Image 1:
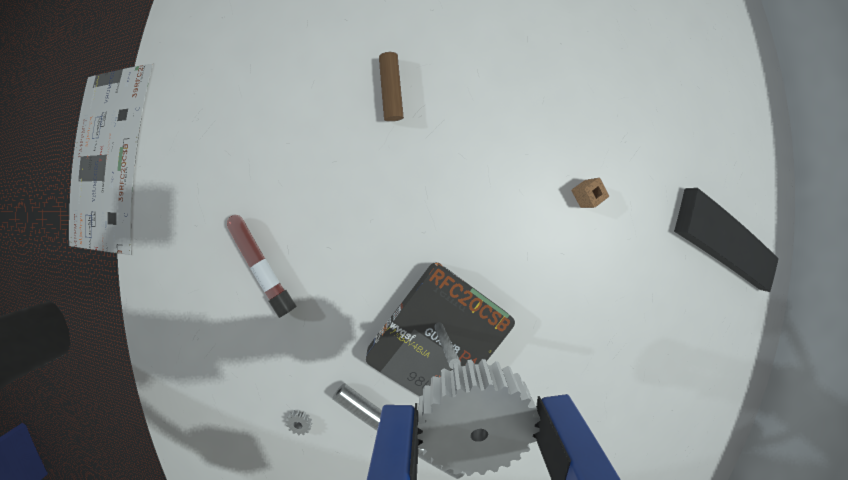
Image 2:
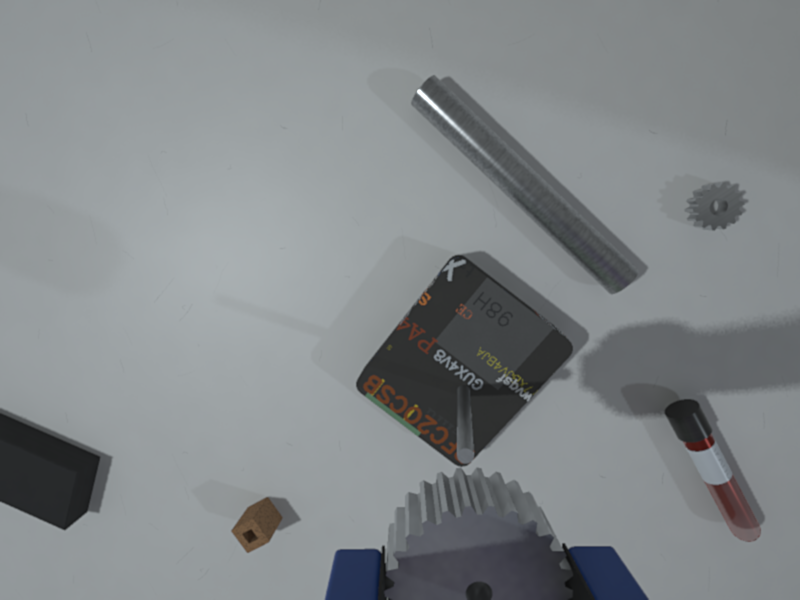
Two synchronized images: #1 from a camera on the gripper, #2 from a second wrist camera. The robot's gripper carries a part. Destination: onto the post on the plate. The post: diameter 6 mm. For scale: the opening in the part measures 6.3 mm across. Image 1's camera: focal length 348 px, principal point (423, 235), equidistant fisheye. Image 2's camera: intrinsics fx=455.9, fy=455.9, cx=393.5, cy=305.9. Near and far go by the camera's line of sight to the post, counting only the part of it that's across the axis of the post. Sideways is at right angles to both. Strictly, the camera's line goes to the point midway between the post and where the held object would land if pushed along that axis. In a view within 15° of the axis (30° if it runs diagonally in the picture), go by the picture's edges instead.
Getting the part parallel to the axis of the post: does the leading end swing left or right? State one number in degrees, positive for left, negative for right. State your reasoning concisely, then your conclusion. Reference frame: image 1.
Leading end at (474, 406)
10 mm back along its center line: (477, 422)
If it were straight, that would be at (480, 420)
The difference has a component of 3.7 px left
At about 2.75 px/mm, that's 3.7 / 2.75 = 1.3 mm
Its tail end leans asin(1.3 / 10) = 7° that way, so its leading end points right
So: 7
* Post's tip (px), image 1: (454, 363)
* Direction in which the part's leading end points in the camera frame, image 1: [0.02, -0.14, 0.99]
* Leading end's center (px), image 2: (468, 543)
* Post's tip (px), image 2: (465, 456)
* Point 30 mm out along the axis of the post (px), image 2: (467, 509)
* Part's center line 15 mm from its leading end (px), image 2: (477, 585)
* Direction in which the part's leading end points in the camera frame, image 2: [0.02, -0.14, 0.99]
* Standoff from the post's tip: 43.4 mm
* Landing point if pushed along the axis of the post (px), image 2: (465, 457)
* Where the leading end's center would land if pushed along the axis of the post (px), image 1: (454, 362)
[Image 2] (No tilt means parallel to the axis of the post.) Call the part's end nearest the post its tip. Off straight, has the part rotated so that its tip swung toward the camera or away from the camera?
Away from the camera
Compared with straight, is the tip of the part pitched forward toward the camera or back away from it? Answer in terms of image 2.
The tip is pitched back away from the camera.
